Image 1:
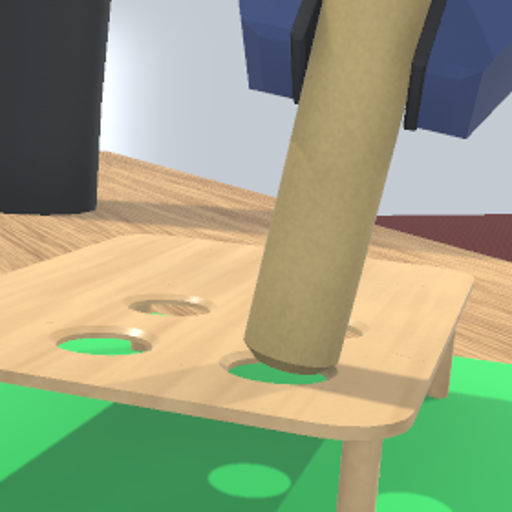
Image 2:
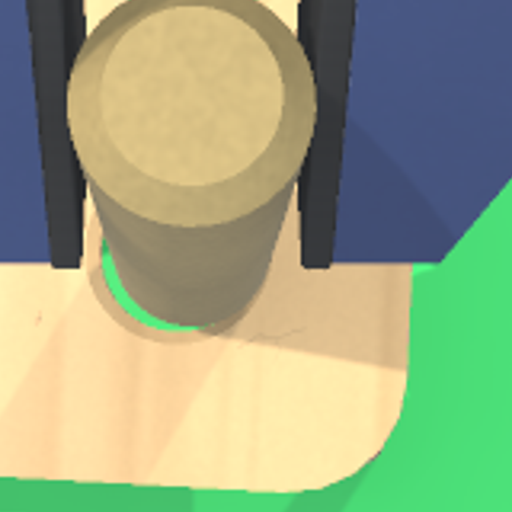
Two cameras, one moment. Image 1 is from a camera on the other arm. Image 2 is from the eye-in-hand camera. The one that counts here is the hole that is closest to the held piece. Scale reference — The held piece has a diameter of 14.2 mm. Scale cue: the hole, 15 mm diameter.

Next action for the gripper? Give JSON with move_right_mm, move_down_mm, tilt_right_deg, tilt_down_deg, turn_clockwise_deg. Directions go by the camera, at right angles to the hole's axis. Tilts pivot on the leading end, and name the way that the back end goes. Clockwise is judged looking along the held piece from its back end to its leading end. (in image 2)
{"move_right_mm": -1.4, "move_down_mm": -0.3, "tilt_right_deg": -9, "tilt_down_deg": 1, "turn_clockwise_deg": 0}
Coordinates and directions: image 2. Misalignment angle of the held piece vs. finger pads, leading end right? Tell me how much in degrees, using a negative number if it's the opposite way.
0
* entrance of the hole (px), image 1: (278, 366)
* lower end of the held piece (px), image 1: (287, 361)
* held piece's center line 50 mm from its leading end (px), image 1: (374, 12)
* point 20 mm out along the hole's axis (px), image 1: (288, 231)
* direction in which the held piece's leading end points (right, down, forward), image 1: [-0.21, 0.95, 0.25]
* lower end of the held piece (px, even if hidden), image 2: (191, 251)
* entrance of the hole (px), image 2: (177, 249)
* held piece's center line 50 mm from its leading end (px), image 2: (191, 134)
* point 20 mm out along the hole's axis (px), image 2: (137, 216)
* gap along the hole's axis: 1 mm
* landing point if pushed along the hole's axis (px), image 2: (193, 252)
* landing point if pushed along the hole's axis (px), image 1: (287, 367)
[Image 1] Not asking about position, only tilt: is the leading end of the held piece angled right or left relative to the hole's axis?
left
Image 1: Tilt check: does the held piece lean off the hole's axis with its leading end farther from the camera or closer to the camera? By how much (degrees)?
farther, 1 deg
